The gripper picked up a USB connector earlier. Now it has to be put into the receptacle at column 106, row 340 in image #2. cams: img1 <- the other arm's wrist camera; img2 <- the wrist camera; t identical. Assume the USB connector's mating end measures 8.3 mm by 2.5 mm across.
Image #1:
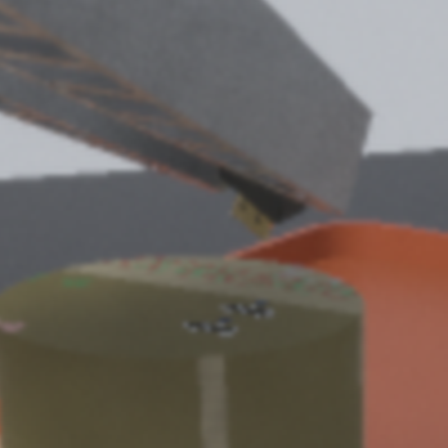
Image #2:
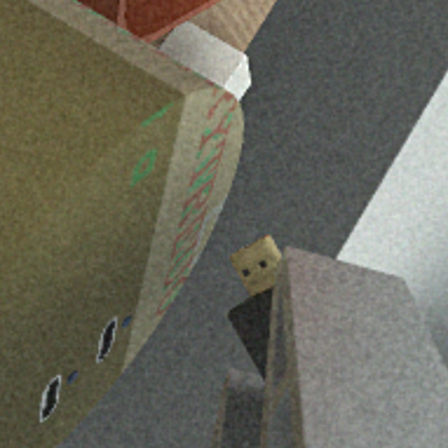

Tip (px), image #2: (248, 245)
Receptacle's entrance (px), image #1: (248, 310)
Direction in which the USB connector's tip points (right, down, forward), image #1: [-0.35, 0.61, 0.71]
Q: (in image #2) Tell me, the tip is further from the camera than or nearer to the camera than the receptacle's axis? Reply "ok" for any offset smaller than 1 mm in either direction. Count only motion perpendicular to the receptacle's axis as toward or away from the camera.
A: Further
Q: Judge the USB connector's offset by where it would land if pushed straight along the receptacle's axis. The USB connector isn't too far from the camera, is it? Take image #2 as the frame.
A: Yes, it is.
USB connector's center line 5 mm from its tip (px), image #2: (265, 275)
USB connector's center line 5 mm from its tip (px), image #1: (257, 203)
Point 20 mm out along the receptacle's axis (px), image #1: (244, 189)
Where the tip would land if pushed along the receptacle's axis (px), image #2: (198, 213)
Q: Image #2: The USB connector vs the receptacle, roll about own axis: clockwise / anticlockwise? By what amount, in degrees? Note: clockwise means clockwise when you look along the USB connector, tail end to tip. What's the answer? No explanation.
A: Clockwise, 10°
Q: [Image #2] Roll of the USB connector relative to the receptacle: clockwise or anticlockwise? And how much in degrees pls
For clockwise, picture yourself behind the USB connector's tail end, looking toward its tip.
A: Clockwise, 10°
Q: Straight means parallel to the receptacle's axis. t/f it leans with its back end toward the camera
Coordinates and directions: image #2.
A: false
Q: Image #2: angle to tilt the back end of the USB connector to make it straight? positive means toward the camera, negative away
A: +16°
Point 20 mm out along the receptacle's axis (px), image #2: (224, 421)
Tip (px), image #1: (250, 225)
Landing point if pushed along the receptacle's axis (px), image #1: (251, 275)
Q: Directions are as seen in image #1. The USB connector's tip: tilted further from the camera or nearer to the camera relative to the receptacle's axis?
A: Further
